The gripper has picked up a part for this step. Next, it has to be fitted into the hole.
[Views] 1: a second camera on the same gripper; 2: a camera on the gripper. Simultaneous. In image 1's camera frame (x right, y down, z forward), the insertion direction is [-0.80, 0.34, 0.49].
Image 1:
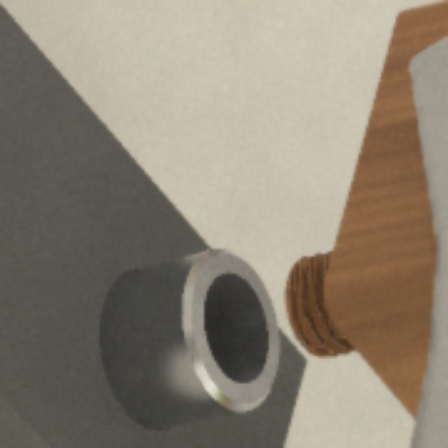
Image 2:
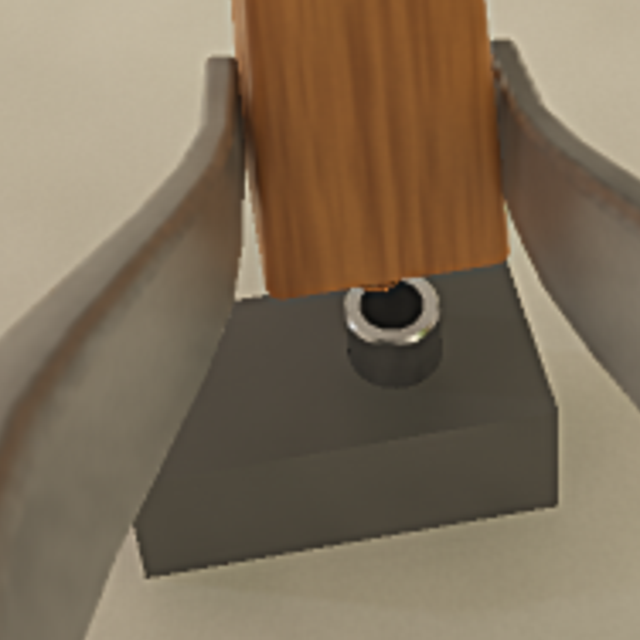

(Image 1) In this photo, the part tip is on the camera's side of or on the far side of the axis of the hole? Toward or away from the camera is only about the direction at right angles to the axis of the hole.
Camera's side
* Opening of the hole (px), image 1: (236, 327)
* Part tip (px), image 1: (312, 308)
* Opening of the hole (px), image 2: (391, 304)
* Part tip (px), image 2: (375, 269)
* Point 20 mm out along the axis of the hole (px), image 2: (380, 162)
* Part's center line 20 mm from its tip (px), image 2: (362, 120)
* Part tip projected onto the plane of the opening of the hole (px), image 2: (379, 317)
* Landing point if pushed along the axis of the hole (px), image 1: (217, 331)

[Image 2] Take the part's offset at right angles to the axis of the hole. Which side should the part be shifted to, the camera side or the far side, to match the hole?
The far side, 1.6 mm.
